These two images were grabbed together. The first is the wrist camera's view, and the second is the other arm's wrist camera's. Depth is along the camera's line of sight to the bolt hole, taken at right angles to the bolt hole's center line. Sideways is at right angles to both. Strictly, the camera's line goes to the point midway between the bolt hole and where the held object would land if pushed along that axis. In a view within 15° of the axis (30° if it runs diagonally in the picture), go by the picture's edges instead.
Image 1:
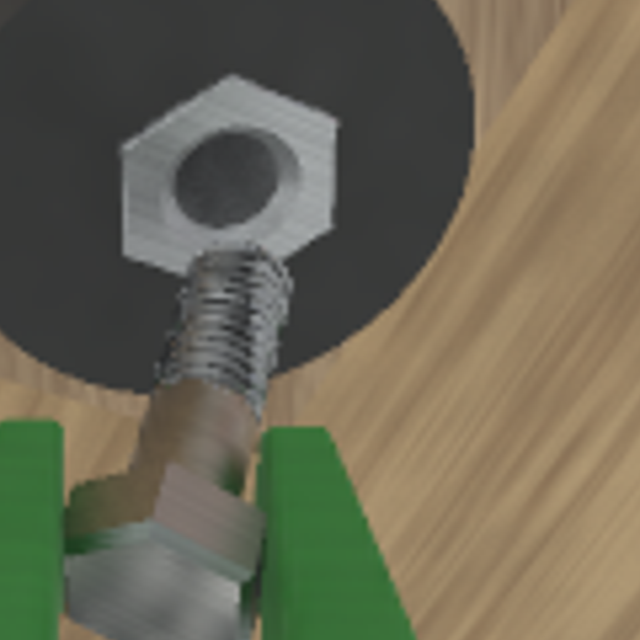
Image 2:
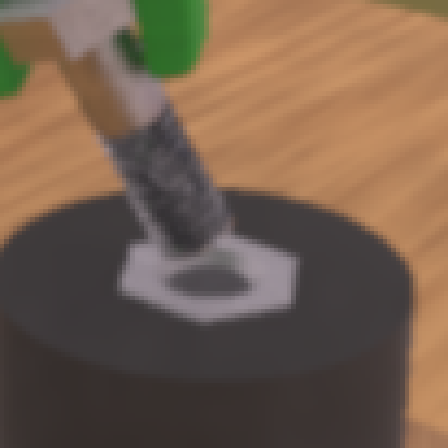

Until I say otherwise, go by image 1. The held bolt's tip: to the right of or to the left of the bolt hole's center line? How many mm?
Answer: 3.8 mm left
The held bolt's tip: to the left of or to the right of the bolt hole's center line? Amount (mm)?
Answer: 3.8 mm left
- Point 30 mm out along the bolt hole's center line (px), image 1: (312,340)
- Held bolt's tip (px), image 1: (240,278)
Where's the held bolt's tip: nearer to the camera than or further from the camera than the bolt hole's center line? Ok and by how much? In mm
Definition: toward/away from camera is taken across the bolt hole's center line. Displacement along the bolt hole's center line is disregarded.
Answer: 5.1 mm further
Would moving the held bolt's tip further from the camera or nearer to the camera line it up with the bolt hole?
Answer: Nearer
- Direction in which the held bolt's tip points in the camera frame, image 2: [0.45, 0.81, 0.38]
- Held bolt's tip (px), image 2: (196,236)
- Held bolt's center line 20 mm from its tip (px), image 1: (206,405)
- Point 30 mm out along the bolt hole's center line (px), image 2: (215,84)
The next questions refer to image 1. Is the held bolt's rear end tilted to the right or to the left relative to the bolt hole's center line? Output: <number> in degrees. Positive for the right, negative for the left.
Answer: -26.7
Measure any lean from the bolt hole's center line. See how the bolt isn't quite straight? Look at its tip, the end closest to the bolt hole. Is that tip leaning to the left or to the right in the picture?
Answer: Right
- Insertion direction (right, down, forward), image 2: [0.00, 0.93, 0.36]
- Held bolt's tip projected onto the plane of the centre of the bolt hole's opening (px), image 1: (219,237)
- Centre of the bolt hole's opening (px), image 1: (231,190)
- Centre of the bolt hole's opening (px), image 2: (209,272)
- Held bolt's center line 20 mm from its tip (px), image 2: (137,125)
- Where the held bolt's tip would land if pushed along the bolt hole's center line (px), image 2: (195,290)
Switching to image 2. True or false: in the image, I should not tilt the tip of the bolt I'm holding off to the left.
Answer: False
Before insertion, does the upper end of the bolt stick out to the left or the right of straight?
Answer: left
